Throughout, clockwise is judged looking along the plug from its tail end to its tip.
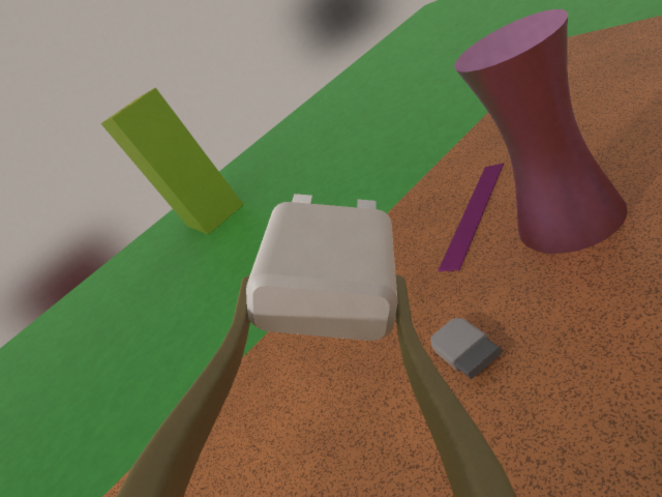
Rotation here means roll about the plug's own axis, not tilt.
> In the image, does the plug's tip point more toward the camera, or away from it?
away
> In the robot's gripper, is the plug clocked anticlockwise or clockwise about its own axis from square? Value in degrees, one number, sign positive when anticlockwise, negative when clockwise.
-4
